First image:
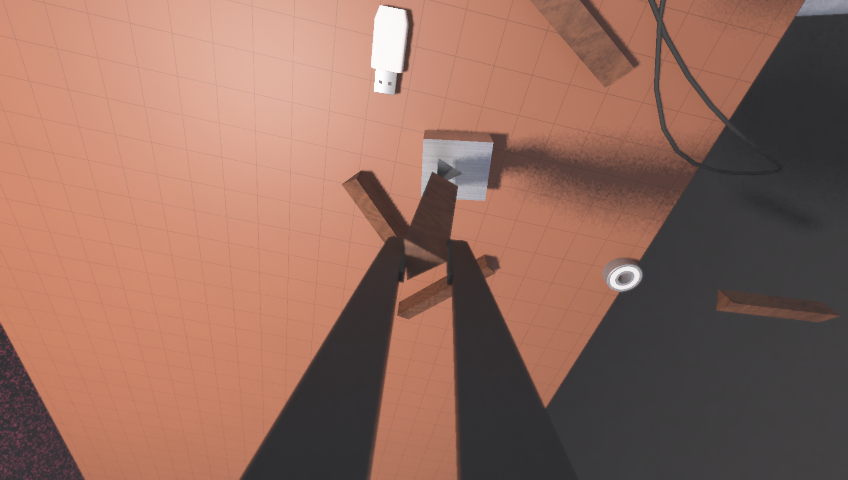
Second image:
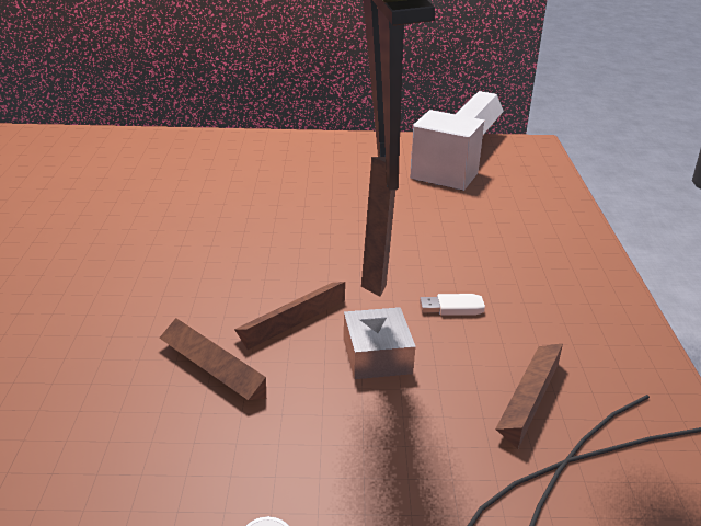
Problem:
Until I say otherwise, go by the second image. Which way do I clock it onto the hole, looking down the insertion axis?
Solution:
Clockwise
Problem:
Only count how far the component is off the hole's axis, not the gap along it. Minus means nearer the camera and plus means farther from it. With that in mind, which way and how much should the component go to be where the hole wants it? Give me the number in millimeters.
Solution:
-3 mm
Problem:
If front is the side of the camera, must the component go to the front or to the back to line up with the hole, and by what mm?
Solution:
To the front, 3 mm.
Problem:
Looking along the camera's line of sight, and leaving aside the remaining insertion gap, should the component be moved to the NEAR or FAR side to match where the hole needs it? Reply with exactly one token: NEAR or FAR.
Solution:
NEAR
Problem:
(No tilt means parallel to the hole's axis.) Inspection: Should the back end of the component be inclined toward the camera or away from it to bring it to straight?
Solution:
The back end should be inclined 6° toward the camera.
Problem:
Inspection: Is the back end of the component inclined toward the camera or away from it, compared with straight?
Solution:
The back end is inclined 6° away from the camera.
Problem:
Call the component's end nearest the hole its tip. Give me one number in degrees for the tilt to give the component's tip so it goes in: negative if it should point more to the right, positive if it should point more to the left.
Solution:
-2°
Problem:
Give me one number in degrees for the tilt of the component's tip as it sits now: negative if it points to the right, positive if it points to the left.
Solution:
+2°
